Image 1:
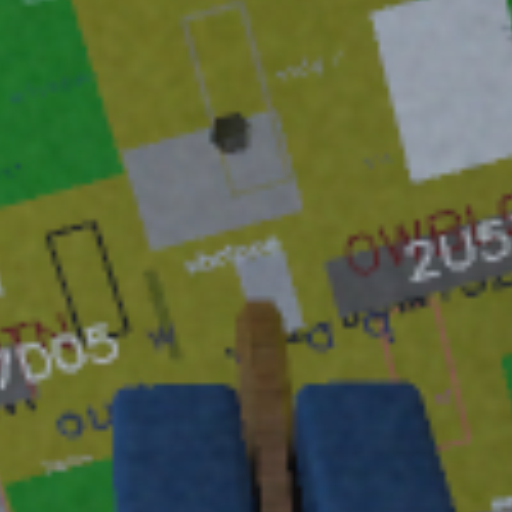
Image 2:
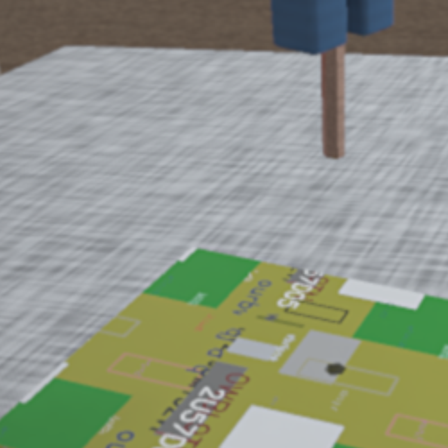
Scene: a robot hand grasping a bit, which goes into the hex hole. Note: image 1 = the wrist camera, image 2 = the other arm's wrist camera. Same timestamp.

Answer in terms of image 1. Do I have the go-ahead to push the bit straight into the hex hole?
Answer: No. Twist the bit 16° anticlockwise, as seen from its rear end. Then guide it straight in.
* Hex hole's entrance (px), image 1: (231, 133)
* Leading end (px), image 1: (259, 317)
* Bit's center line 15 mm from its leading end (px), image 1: (266, 409)
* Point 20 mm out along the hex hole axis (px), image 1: (241, 208)
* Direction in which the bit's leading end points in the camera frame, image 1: [0.03, -0.47, 0.88]
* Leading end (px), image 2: (333, 155)
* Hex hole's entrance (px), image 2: (335, 369)
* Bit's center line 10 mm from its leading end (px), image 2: (333, 96)
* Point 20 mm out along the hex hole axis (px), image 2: (335, 277)
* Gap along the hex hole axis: 43.4 mm
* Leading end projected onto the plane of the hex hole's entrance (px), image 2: (334, 369)
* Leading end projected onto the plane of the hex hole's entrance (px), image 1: (234, 134)
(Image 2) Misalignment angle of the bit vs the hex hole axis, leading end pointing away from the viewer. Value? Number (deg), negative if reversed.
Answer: -2
